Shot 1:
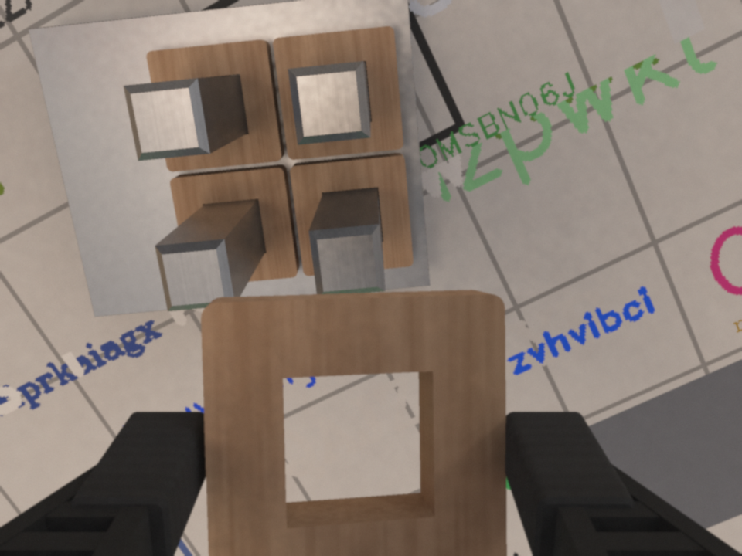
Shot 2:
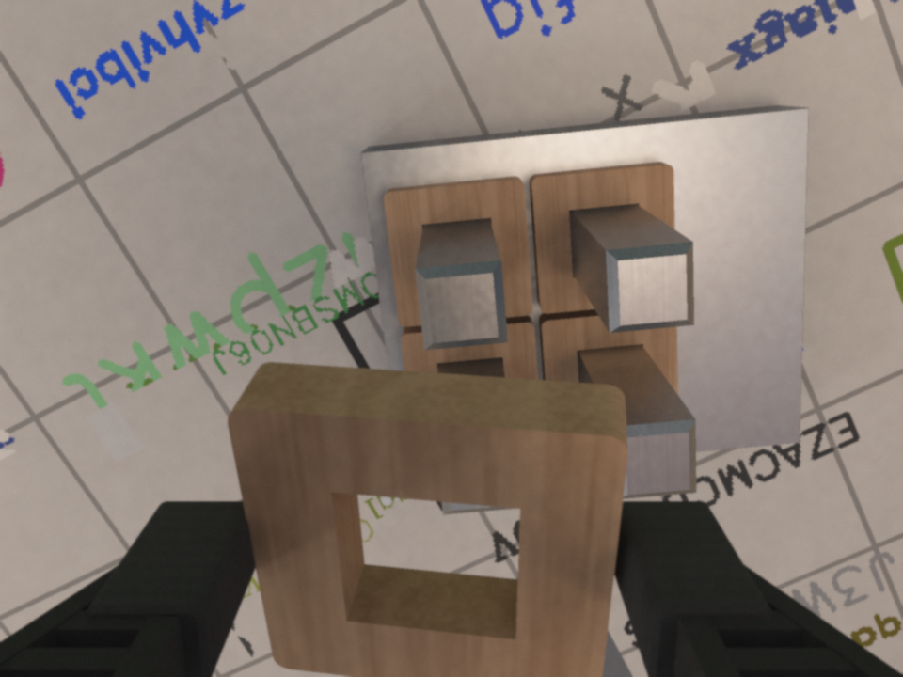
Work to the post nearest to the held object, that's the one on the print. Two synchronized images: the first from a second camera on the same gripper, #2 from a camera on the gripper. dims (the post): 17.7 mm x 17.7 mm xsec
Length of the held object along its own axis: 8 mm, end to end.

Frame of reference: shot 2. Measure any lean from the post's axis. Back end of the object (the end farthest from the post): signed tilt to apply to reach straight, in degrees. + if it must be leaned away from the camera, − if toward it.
-14°
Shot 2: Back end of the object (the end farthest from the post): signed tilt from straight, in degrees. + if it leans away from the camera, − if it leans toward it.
14°
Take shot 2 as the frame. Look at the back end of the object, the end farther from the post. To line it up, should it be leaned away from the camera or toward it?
Toward it
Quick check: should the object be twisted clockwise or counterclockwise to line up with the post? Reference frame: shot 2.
counterclockwise
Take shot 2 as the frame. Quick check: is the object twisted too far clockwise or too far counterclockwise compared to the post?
clockwise
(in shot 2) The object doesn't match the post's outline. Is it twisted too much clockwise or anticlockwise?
clockwise
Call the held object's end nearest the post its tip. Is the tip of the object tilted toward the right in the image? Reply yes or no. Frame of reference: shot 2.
yes
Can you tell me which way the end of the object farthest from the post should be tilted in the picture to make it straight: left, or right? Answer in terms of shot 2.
Right
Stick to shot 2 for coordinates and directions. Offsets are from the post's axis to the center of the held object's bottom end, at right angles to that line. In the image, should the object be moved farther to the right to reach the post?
Yes
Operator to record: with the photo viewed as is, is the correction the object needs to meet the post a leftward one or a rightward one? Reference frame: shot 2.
Rightward
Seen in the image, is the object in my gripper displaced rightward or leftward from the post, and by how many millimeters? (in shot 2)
Leftward, 3.5 mm
